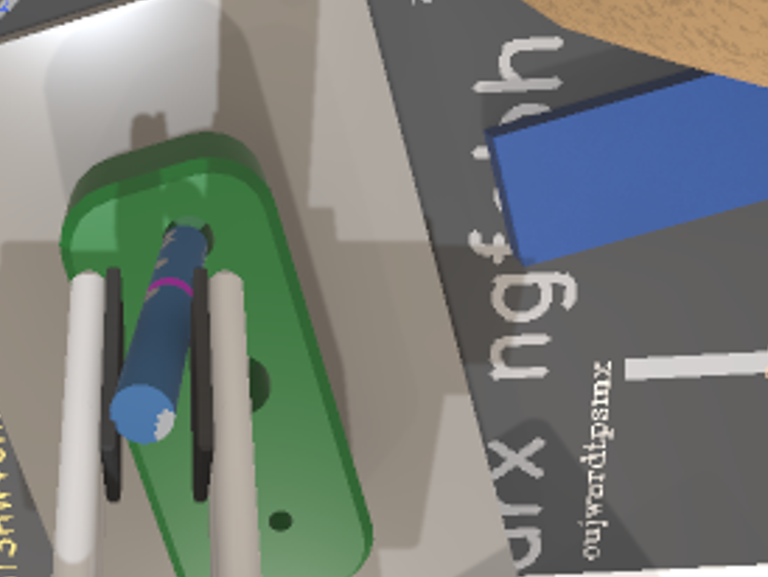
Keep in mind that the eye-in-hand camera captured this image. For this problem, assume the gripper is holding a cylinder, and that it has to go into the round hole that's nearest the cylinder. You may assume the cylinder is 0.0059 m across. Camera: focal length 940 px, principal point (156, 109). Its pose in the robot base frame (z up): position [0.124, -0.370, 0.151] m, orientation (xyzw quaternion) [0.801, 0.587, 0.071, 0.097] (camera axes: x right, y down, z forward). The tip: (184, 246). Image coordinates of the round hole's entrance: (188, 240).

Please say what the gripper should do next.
Tilt the cylinder's rear end 7° right, pivoting on its tip. Move the cylinder 0.6 mm right and 3.3 mm away from the camera. Then slide it straight in.

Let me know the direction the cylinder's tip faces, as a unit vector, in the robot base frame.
[0.04, 0.12, -0.99]

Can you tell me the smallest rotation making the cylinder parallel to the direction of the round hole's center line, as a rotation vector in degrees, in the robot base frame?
[-7, 2, 0]

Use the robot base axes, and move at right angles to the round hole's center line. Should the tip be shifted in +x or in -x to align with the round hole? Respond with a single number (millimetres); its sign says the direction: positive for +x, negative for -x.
+3.3

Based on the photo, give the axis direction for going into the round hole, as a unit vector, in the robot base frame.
[0.00, 0.00, -1.00]

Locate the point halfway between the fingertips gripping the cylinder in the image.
(156, 303)

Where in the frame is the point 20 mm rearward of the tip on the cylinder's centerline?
(167, 313)

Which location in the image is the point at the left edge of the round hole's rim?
(162, 242)

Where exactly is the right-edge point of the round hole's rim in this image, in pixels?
(214, 238)

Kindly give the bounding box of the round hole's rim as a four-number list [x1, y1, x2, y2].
[162, 215, 214, 264]

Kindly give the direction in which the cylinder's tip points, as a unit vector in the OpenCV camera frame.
[0.12, -0.23, 0.96]

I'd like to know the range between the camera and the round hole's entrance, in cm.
13.5 cm

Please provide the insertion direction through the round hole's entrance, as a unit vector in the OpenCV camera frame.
[0.00, -0.24, 0.97]

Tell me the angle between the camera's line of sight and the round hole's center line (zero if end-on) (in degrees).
22

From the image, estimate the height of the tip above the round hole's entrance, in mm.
10.2

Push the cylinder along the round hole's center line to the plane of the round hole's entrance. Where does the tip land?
(182, 218)
